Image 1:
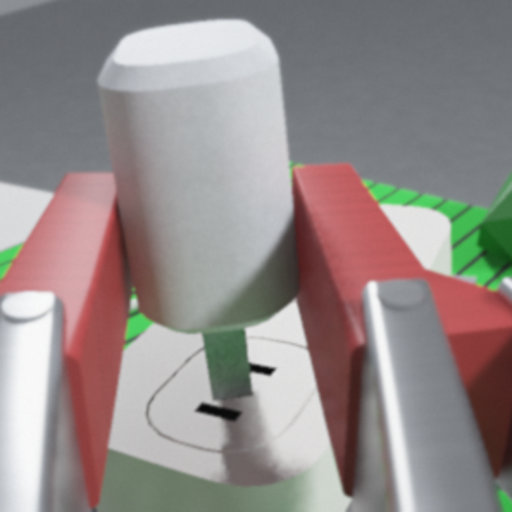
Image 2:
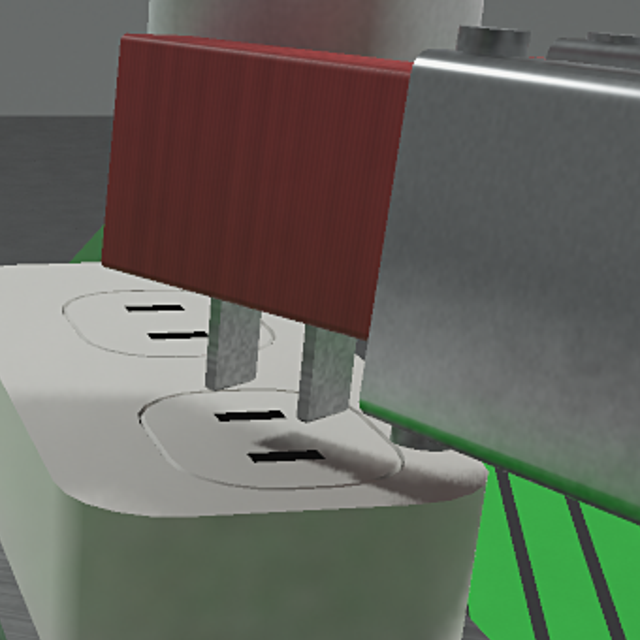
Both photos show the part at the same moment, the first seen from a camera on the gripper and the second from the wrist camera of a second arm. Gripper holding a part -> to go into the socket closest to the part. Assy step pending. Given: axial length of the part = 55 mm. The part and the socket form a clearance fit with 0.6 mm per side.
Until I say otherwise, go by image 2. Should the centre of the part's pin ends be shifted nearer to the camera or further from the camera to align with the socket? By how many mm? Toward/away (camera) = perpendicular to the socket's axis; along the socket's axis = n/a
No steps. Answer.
further, 1.1 mm
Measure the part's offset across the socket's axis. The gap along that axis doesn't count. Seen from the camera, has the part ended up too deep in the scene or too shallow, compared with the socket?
Too shallow
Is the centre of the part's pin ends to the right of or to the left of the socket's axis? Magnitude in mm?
right, 0.5 mm
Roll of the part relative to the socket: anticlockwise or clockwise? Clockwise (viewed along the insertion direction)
anticlockwise
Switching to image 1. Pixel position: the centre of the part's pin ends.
(231,373)
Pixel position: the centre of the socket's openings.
(236,389)
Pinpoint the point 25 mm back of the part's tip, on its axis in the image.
(212,238)
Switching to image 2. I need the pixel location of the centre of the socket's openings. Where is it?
(267,435)
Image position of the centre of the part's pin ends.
(275,400)
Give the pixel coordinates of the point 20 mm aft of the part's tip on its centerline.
(293,202)
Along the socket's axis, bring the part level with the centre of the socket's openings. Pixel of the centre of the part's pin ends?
(271,439)
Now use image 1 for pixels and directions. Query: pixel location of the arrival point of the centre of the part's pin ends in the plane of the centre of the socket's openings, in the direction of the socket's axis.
(234,393)
